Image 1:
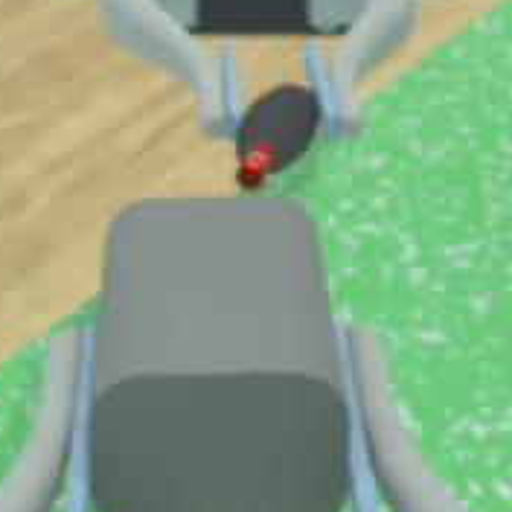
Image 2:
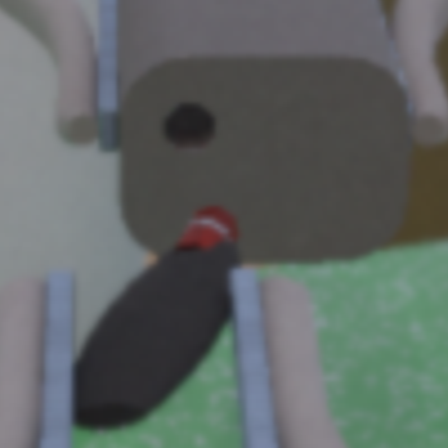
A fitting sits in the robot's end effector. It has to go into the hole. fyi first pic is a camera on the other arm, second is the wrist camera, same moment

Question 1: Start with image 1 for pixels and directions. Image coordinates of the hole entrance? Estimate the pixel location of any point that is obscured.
(267, 246)

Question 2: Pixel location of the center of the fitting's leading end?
(249, 178)

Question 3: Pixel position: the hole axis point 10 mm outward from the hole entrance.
(263, 211)

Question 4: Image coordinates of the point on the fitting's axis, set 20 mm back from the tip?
(280, 123)

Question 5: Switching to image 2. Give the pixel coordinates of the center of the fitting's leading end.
(215, 227)

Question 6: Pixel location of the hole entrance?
(189, 127)

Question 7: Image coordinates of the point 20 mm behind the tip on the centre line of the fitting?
(155, 333)

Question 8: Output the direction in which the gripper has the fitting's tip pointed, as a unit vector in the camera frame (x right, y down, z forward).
[0.27, -0.36, 0.89]

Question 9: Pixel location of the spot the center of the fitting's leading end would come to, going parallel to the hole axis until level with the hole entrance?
(205, 131)

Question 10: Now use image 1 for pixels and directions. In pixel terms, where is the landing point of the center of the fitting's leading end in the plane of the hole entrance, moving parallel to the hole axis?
(255, 249)

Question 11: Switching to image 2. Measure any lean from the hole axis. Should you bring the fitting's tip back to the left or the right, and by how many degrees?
The left, 15°

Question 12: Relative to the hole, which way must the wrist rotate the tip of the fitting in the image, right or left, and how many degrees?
Left, 15 degrees

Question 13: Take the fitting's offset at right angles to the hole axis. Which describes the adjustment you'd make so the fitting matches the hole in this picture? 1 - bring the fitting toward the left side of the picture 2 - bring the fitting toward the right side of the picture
1

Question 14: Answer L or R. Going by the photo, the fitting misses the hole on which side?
R
